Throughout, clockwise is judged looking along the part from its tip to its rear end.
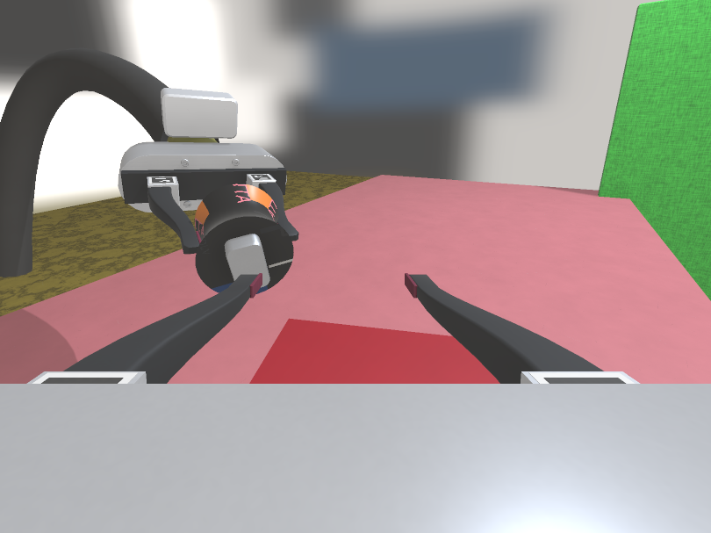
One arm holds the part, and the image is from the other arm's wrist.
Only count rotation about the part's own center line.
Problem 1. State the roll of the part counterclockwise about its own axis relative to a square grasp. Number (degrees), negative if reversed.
15
